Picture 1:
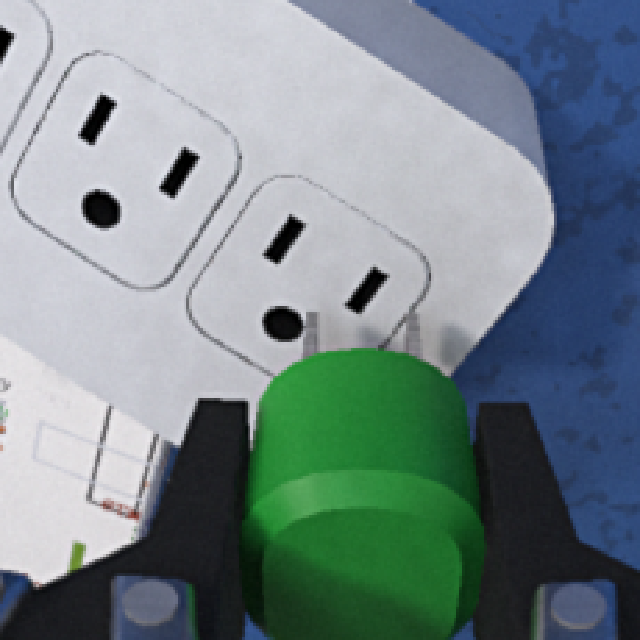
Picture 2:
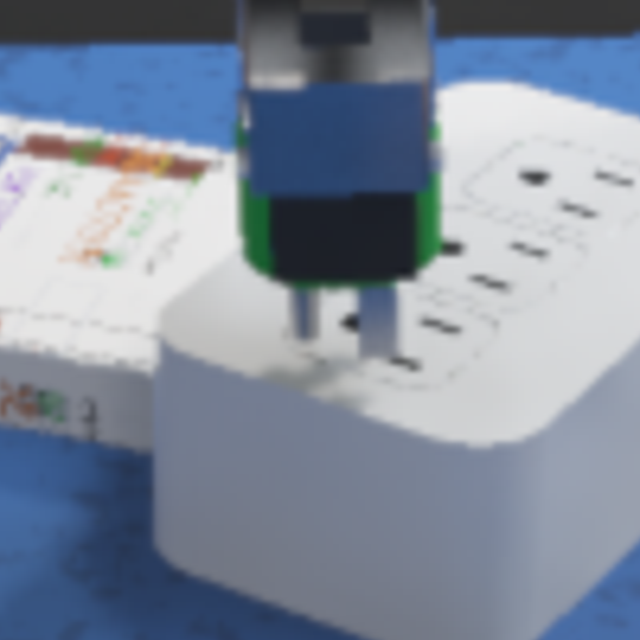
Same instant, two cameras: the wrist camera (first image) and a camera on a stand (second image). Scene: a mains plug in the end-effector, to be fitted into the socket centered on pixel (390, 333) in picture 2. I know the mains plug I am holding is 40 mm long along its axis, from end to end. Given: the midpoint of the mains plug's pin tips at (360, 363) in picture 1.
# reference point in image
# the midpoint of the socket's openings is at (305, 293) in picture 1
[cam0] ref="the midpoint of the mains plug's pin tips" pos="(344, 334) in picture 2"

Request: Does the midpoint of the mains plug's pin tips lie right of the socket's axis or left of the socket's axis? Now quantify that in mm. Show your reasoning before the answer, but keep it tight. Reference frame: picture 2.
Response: Tip at (344, 334), socket at (390, 333)
Gap along the axis ≈ 4.5 mm
Pushed straight in, it lands at (343, 359)
Its miss has a component of 45.9 px left
Scale that way ≈ 6.55 px/mm
Offset = 45.9 / 6.55 = 7.0 mm
So: 7.0 mm left

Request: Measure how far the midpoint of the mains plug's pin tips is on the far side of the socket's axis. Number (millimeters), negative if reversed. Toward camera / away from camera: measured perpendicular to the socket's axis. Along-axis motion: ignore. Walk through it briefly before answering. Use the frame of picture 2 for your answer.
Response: Picture 2: tip at (344, 334), socket at (390, 333)
Picture 1: tip at (360, 363), socket at (305, 293)
Let g be the gap along the axis, d the offset away from picture 2's camera, and s the offset to the right in picture 2
s ≈ -7.0 mm
In picture 2 it looks -0.4 mm out along the axis: 0.86 g + 0.51 d = -0.4
In picture 1 it looks 9.8 mm across the axis (right is positive): -0.97 d - 0.23 s = 9.8
Solving: g = 4.5 mm, d = -8.4 mm
So: -8.4

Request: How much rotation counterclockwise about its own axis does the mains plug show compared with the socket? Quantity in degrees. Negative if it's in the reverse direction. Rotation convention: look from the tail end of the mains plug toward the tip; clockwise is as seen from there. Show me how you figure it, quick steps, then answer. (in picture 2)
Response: Across its tip, its midline runs from (290, 335) to (398, 332)
Matched to the socket, that would run from (298, 319) to (391, 349)
So it's rolled about 31° counterclockwise
So: 31

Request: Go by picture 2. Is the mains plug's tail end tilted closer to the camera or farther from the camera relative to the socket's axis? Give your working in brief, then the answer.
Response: If it were straight, the mains plug would be seen about 60° from end-on
It's seen about 53° from end-on
Its tail end leans 60 - 53 = 7° closer to the camera, so its tip points farther from the camera
So: Closer

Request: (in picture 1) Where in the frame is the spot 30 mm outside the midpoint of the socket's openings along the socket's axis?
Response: (261, 424)

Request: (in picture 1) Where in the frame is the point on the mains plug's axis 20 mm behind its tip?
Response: (361, 464)

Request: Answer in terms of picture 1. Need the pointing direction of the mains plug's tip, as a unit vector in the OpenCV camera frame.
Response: [0.01, -0.35, 0.94]

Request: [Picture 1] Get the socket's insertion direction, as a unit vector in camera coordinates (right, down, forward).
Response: [0.12, -0.28, 0.95]

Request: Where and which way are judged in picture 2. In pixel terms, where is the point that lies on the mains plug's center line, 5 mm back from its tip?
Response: (343, 307)

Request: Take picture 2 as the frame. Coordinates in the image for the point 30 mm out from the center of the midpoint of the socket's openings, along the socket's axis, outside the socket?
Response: (398, 162)

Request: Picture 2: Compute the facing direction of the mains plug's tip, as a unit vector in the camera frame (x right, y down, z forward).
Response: [0.10, 0.82, 0.56]

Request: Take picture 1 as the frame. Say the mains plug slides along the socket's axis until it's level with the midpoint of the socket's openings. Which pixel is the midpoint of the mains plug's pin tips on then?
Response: (364, 345)
